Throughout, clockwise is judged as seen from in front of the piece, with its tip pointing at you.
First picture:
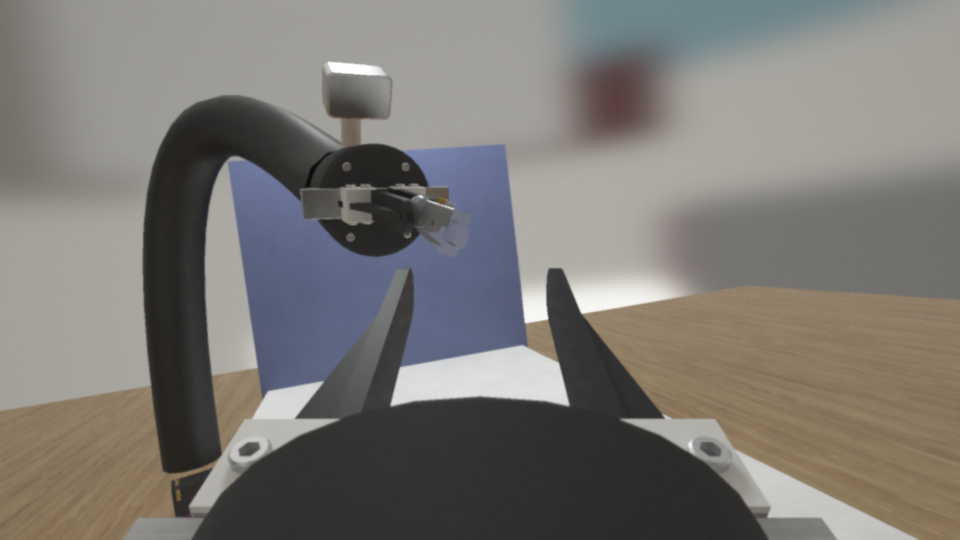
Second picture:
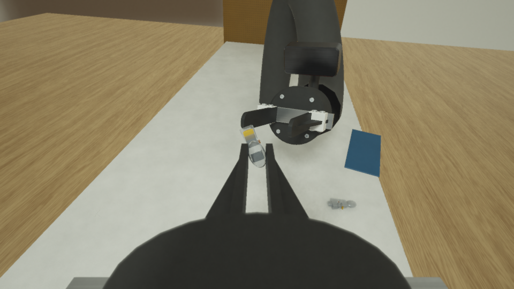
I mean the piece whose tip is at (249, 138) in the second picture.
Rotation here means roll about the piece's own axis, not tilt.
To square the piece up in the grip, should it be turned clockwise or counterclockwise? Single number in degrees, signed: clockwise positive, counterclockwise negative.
-19
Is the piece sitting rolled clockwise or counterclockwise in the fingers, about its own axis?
clockwise
